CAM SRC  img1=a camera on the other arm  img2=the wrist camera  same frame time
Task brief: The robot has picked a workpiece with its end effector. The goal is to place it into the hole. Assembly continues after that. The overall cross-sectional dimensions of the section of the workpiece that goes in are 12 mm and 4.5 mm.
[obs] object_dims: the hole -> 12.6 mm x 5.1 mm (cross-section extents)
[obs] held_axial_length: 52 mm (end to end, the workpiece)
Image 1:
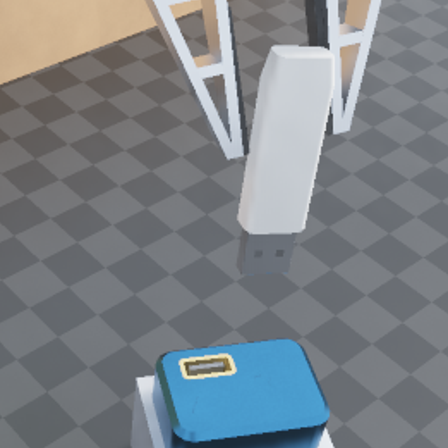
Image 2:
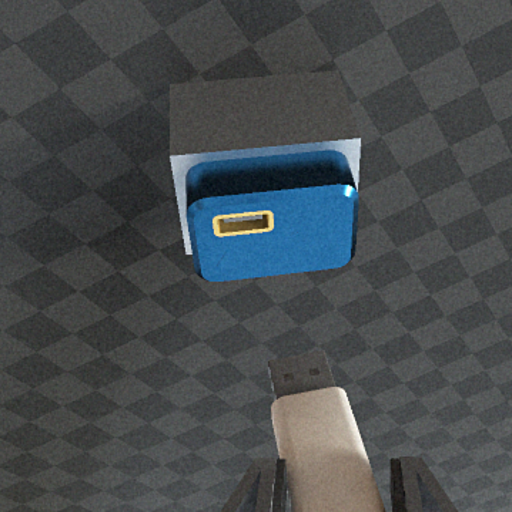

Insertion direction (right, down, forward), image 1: [-0.06, 0.68, 0.73]
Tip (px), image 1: (262, 269)
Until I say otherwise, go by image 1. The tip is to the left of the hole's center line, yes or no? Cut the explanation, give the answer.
No
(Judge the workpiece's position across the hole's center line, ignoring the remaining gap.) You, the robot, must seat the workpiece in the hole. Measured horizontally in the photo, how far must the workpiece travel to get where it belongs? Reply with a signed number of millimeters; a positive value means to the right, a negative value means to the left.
-8.8 mm
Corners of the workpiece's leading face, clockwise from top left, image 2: (267, 359), (324, 349), (324, 365), (269, 375)
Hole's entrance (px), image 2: (243, 223)
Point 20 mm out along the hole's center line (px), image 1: (216, 315)
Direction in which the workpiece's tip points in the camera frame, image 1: [-0.09, 0.82, 0.57]
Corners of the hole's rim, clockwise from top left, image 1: (183, 362), (227, 356), (232, 371), (187, 376)
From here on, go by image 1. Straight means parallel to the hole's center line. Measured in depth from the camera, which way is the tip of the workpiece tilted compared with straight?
Toward the camera
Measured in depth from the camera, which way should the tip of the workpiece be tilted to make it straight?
Away from the camera
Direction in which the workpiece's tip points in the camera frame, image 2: [-0.22, -0.46, 0.86]
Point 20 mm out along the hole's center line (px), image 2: (250, 285)
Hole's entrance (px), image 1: (207, 366)
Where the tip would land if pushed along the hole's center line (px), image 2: (275, 231)
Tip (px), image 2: (296, 362)
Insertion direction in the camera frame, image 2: [-0.16, -0.64, 0.75]
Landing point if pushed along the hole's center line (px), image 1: (239, 374)
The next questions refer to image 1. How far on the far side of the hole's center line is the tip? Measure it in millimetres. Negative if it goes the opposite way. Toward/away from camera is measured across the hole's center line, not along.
-0.4
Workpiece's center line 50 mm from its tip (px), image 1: (300, 63)
